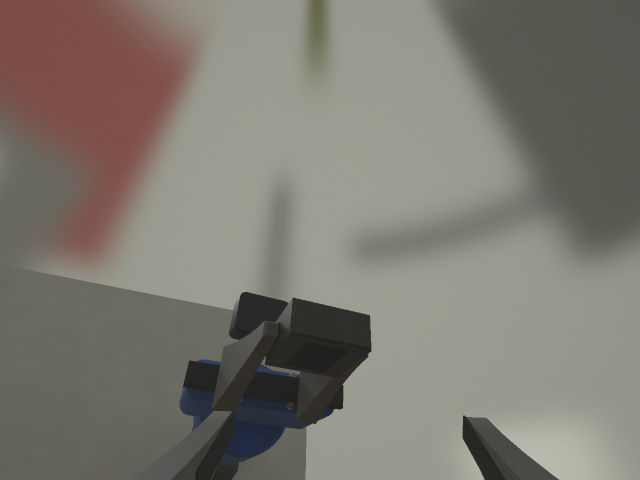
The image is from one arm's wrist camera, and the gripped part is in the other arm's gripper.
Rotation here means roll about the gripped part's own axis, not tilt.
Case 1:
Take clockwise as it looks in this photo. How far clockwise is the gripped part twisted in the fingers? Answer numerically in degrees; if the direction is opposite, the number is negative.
1
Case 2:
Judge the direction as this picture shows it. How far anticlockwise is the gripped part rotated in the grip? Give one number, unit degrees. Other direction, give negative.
-1
